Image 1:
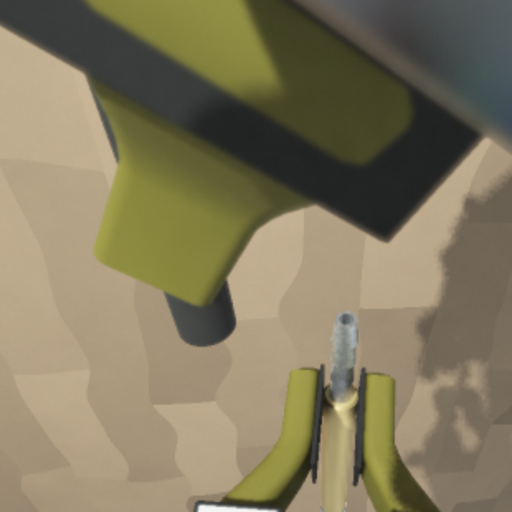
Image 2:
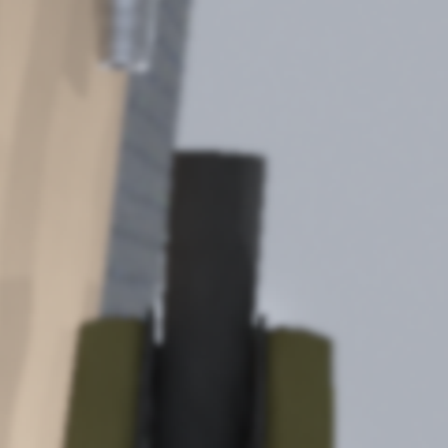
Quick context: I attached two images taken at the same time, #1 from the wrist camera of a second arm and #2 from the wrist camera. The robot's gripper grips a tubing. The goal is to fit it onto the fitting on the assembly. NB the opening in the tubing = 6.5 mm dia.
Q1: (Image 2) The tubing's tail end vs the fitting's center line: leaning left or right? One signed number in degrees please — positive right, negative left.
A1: -2

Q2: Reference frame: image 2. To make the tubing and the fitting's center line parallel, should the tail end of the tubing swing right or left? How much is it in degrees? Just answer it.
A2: right, 2 degrees

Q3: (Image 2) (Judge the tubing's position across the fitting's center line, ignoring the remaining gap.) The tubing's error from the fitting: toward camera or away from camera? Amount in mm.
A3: Away from camera, 26.3 mm.

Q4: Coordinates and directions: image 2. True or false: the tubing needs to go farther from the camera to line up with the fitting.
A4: False
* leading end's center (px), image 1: (207, 325)
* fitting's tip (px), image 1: (346, 319)
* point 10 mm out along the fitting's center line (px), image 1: (348, 286)
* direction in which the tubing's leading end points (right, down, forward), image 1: [0.00, 0.69, 0.72]
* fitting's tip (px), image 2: (122, 66)
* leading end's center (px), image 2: (219, 153)
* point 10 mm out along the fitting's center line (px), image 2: (118, 174)
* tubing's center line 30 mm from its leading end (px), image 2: (201, 411)
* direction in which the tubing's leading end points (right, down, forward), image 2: [0.07, -1.00, 0.03]
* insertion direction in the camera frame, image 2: [0.03, -1.00, 0.07]
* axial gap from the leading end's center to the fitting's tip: 5.1 mm
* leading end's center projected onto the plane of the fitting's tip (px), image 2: (221, 109)
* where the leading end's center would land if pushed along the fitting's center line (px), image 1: (212, 341)

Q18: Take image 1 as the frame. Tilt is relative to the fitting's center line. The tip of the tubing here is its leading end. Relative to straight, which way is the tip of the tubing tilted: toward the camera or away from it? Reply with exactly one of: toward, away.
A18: toward
